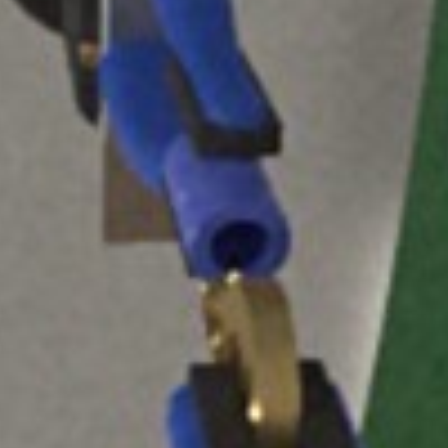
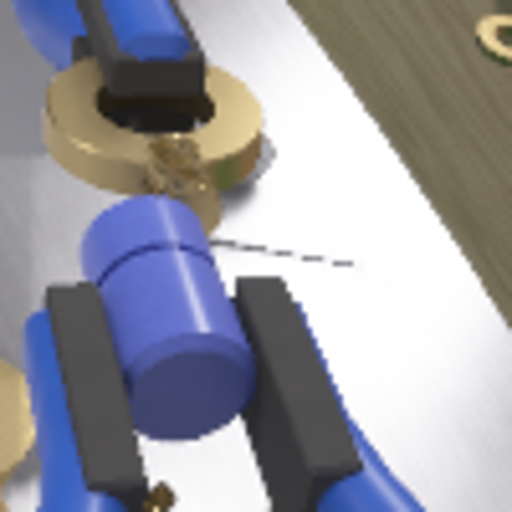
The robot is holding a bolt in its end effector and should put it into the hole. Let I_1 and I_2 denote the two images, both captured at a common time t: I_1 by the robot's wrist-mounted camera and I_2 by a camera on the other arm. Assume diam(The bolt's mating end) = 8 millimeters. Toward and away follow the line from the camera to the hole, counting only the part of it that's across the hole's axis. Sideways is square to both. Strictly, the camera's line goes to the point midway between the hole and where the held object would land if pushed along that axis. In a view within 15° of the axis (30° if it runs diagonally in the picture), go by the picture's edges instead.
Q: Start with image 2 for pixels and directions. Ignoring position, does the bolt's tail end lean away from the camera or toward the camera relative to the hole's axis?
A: Toward
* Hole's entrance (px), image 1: (240, 247)
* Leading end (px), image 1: (230, 297)
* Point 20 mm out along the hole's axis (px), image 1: (273, 338)
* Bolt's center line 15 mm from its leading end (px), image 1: (248, 368)
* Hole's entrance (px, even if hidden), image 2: (142, 247)
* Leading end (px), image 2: (189, 218)
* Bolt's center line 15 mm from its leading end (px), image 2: (161, 142)
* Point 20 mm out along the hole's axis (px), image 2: (110, 150)
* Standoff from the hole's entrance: 3.1 mm
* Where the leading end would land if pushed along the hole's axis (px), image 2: (195, 234)
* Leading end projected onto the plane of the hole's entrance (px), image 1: (226, 284)
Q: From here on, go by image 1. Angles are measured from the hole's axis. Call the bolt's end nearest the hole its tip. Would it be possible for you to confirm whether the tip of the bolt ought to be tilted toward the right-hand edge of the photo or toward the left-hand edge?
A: It ought to be tilted toward the left-hand edge.
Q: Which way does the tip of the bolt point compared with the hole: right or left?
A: Right
